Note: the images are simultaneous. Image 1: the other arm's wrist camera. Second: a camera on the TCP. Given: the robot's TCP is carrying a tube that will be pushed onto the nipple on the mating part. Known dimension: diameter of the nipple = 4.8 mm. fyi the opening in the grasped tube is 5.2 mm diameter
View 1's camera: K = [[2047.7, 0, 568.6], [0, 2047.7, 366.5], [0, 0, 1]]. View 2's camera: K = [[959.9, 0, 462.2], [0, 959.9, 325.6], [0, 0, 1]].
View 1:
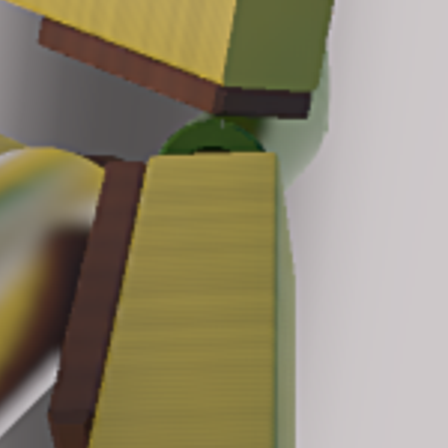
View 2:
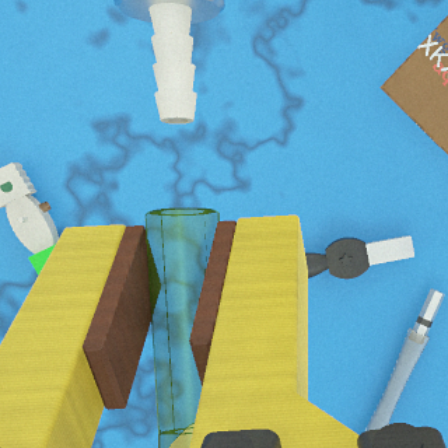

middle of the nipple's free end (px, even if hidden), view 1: (98, 208)
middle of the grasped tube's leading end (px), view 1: (213, 180)
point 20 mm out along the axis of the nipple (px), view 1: (159, 162)
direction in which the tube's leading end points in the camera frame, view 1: [-0.02, 0.25, -0.97]
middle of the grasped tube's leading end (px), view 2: (182, 211)
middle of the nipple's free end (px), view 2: (177, 120)
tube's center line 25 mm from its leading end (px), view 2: (194, 411)
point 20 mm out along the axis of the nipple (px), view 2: (187, 288)
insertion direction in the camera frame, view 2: [-0.06, -1.00, -0.01]
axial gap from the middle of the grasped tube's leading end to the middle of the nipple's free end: 10 mm
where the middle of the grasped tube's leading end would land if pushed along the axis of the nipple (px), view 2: (177, 131)
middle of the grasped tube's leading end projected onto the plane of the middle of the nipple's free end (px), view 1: (186, 204)

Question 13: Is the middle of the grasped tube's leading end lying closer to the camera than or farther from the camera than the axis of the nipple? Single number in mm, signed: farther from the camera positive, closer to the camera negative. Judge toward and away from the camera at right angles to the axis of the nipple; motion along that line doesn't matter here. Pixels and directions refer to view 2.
+6

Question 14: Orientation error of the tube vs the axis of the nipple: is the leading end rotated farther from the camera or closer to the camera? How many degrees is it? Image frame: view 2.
0°

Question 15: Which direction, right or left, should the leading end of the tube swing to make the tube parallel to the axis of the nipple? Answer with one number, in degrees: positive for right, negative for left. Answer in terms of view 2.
0

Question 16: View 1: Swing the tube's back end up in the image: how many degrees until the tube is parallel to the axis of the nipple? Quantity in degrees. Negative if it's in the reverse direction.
0
